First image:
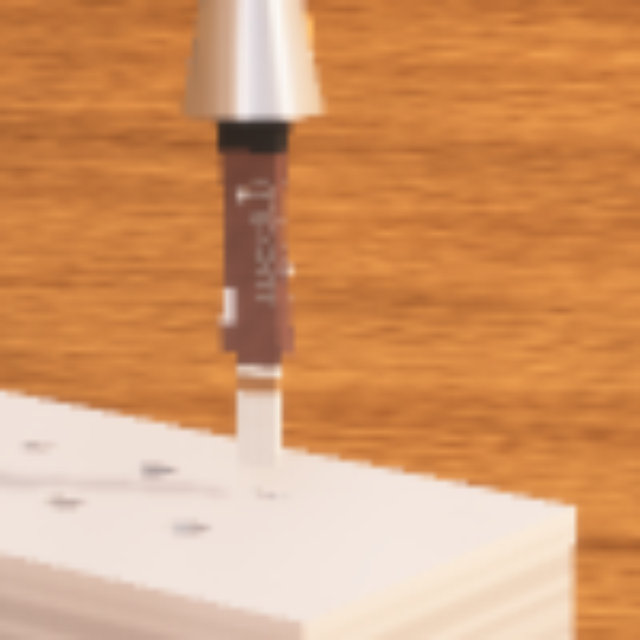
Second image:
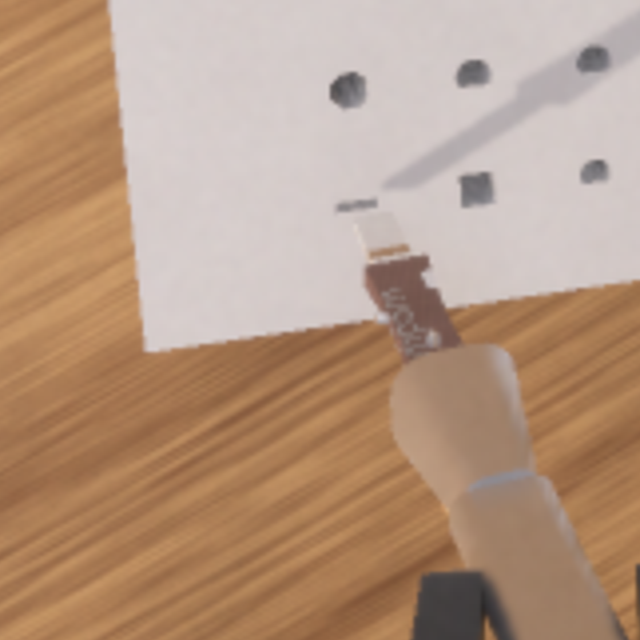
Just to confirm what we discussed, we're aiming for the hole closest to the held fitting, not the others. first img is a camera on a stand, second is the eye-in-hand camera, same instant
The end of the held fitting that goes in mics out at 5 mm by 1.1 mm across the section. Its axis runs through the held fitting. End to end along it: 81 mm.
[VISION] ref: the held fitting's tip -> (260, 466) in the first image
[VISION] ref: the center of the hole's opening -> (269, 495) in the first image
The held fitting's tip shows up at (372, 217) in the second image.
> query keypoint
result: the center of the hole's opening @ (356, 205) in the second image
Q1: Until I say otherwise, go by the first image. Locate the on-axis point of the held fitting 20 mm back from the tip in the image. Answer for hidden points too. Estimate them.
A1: (256, 278)

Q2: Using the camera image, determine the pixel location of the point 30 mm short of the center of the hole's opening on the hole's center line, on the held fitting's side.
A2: (269, 218)

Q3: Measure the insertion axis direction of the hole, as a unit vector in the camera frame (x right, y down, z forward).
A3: [0.03, 0.99, 0.15]

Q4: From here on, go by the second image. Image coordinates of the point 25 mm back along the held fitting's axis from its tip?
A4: (423, 332)

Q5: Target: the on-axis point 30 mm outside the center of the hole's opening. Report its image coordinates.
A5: (394, 327)

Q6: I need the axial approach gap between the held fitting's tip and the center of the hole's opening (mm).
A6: 2.8

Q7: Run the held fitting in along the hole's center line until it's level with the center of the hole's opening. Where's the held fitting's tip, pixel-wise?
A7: (369, 207)

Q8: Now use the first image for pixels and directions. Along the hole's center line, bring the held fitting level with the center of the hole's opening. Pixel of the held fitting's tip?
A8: (260, 491)

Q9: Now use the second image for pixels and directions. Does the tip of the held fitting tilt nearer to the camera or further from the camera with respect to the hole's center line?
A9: nearer

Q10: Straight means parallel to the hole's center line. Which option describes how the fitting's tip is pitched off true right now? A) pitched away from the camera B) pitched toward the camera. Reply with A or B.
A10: B

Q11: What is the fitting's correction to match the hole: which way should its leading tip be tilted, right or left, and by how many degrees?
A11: Right, 3 degrees

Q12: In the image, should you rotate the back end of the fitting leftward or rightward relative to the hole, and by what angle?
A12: Leftward, 3°

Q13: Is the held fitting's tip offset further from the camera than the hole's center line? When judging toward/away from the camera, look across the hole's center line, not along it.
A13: yes

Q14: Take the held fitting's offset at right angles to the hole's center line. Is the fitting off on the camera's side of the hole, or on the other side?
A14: the other side

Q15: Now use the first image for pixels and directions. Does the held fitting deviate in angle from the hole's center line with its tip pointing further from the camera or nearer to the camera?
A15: nearer

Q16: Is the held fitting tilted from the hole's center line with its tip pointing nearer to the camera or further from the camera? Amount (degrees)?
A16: 7 degrees nearer
